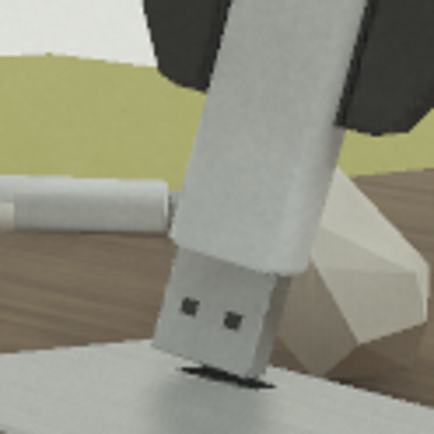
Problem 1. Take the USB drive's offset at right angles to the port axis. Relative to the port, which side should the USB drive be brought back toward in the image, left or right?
Right

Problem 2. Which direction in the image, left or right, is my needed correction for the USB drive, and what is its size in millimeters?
Right, 2.2 mm

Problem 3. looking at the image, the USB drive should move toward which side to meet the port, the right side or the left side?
the right side

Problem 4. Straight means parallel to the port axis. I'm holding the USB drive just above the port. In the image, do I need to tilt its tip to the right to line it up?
Yes

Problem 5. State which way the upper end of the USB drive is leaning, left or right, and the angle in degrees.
Right, 10 degrees

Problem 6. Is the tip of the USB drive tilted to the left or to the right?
The tip is tilted to the left.
